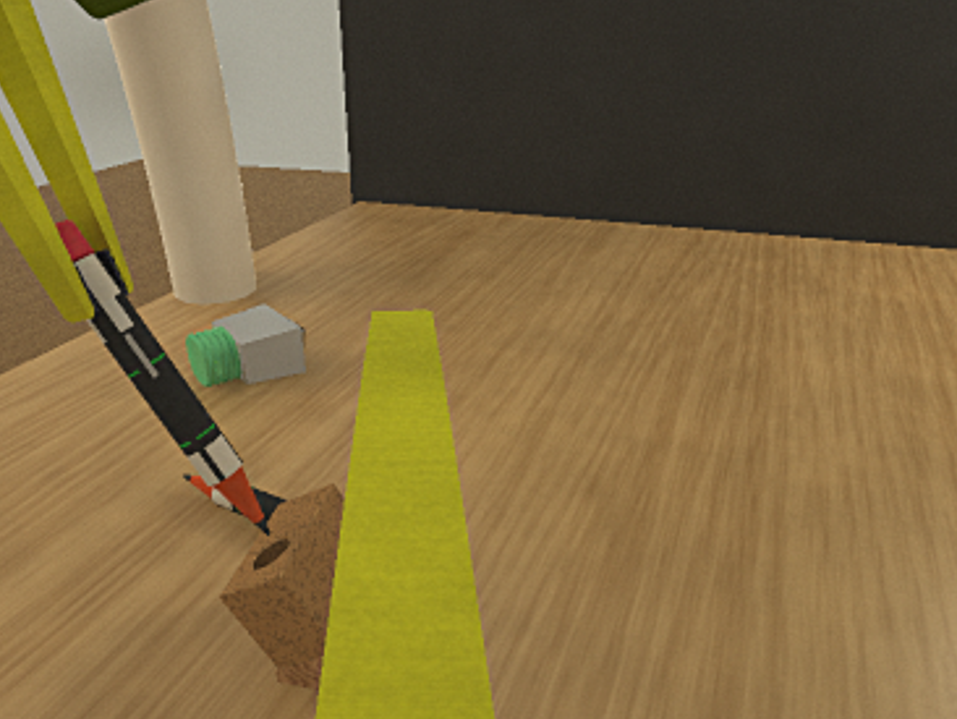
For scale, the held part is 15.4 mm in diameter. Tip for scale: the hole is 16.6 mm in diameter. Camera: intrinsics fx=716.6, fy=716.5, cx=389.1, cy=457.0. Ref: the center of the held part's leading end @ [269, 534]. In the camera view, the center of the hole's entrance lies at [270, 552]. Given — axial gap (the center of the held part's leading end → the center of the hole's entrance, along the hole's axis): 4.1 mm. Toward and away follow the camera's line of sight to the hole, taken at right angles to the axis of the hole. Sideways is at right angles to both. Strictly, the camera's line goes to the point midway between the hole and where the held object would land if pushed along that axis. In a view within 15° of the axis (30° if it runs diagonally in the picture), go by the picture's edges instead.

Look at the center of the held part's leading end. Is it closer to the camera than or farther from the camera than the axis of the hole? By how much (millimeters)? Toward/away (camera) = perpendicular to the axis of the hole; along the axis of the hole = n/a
Can't tell exactly from this view: probably between 0.0 mm and 12.0 mm farther. I'd look again from closer, or from another side.
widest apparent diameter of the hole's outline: 45 px
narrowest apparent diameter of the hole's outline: 16 px
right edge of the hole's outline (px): [288, 538]
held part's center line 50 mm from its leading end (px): [192, 427]
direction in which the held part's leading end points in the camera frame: [0.50, 0.81, 0.31]
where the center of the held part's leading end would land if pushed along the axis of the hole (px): [275, 542]
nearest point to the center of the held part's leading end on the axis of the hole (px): [264, 544]
